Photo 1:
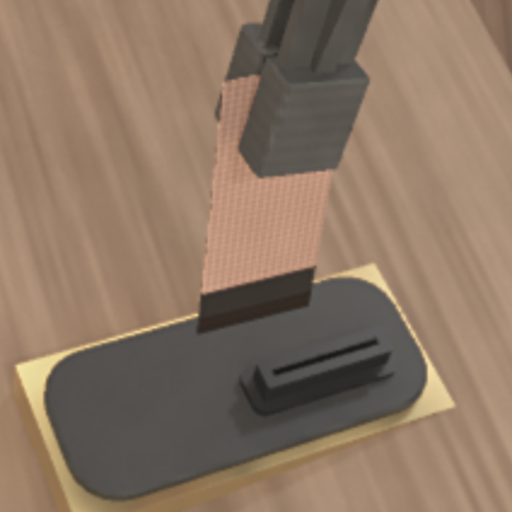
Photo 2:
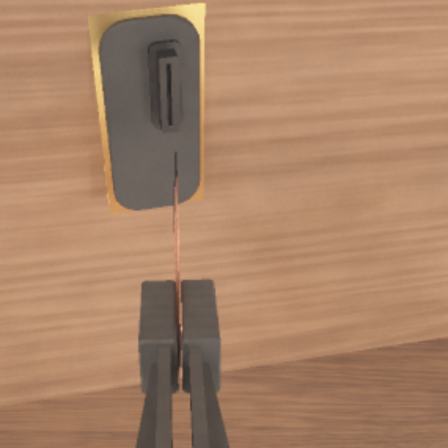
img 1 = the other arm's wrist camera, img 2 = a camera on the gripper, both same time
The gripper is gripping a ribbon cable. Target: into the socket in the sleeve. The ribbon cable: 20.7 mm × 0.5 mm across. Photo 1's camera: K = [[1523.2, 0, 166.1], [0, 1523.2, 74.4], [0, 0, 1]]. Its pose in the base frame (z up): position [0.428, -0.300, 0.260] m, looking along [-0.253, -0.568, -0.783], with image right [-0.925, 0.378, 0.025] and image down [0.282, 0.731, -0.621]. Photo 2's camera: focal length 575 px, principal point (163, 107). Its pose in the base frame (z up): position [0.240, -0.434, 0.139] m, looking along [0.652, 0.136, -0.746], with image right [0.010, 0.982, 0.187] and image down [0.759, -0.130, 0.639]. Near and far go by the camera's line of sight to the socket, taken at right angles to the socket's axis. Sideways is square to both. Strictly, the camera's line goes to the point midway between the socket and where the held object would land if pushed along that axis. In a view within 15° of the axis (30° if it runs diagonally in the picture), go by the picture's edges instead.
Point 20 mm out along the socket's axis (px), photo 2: (184, 136)
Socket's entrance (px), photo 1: (326, 356)
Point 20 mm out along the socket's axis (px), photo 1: (351, 296)
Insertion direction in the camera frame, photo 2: [-0.18, -0.54, 0.82]
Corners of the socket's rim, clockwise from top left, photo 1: (272, 369), (375, 337), (378, 343), (275, 374)
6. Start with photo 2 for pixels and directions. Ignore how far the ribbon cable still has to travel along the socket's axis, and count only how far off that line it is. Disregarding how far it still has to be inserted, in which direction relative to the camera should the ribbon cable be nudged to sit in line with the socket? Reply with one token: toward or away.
toward
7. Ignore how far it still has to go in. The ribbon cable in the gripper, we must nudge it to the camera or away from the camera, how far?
To the camera, 16.1 mm.
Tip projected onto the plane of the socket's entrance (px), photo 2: (163, 144)
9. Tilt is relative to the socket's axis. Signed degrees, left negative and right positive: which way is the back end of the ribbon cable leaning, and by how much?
-10.4°
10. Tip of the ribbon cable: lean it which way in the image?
Left
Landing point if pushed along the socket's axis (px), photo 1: (236, 370)
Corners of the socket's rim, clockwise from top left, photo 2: (166, 64), (170, 64), (172, 126), (169, 126)
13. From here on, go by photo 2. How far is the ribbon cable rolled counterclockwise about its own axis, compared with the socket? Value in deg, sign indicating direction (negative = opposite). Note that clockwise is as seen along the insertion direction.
-2.5
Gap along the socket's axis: 17.2 mm
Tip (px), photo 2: (174, 180)
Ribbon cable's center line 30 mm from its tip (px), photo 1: (271, 191)
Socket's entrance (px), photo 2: (169, 96)
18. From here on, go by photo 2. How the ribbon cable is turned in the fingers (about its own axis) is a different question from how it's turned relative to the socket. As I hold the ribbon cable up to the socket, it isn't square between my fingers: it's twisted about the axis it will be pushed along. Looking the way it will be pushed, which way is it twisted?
Clockwise
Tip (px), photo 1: (253, 319)
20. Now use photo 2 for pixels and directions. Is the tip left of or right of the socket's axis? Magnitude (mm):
Left, 6.3 mm
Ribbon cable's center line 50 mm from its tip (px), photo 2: (179, 340)
